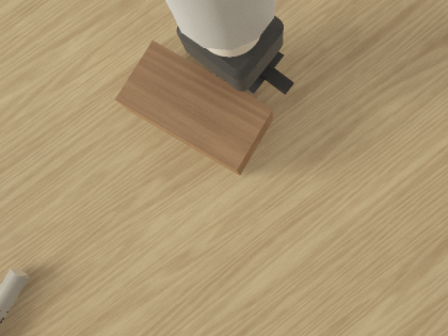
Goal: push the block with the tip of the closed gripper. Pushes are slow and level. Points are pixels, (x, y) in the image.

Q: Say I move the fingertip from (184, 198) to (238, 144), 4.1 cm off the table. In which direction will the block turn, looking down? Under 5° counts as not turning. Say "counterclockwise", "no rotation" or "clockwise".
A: counterclockwise
